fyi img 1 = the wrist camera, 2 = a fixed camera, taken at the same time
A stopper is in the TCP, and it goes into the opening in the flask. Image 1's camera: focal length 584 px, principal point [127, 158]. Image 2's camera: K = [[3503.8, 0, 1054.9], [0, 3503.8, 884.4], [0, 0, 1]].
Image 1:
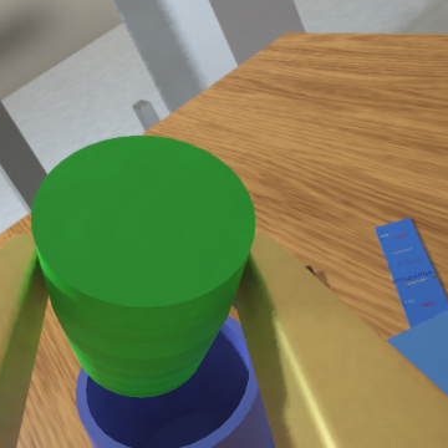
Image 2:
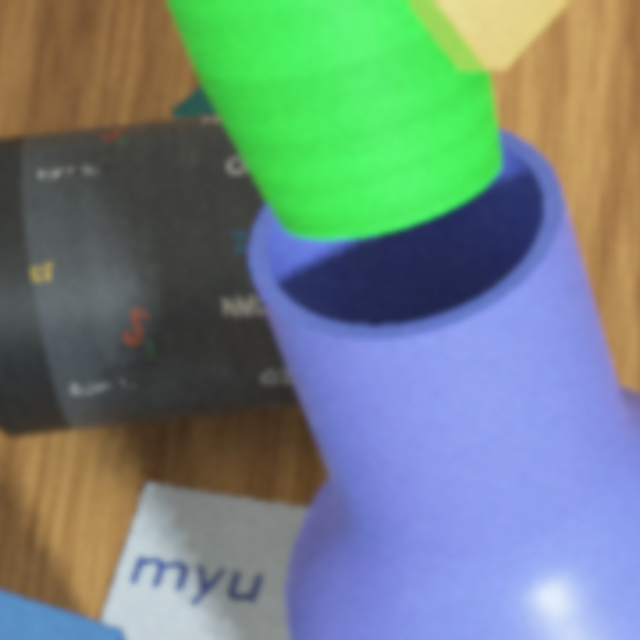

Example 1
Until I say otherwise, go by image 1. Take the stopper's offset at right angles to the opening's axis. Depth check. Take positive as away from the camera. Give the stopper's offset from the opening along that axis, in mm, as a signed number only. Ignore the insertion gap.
+3.6

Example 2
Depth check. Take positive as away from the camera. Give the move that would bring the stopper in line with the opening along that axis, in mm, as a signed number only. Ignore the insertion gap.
-3.6

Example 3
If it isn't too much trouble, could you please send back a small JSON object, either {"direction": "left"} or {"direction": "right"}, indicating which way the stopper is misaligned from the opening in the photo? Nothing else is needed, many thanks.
{"direction": "left"}

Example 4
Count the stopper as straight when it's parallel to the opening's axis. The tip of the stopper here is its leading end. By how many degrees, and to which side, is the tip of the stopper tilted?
11° to the left

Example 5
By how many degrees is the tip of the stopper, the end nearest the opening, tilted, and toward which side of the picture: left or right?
11° to the left

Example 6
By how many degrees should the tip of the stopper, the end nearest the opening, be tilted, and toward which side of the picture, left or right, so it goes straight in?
11° to the right

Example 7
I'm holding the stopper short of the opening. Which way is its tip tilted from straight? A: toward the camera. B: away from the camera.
B
